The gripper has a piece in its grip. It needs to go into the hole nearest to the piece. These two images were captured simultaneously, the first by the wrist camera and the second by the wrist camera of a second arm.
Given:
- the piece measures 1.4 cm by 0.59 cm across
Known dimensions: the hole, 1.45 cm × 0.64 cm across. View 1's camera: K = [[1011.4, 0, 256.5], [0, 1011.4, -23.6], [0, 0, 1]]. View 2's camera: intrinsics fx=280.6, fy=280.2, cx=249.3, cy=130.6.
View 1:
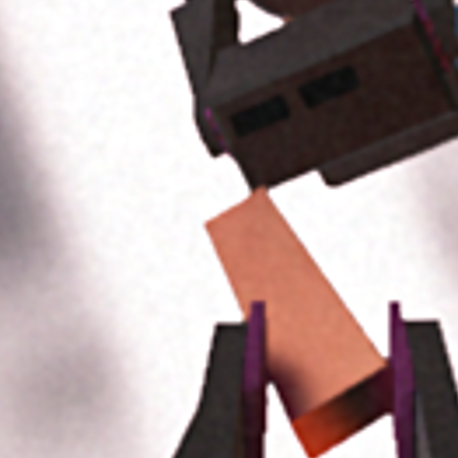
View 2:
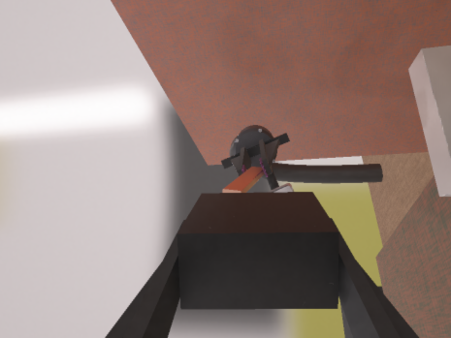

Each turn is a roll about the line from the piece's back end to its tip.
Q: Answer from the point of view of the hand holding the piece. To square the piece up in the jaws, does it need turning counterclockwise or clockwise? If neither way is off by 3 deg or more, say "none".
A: clockwise
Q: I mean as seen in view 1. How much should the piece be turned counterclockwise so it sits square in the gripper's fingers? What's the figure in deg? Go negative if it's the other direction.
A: -25
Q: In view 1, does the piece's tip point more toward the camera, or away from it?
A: away
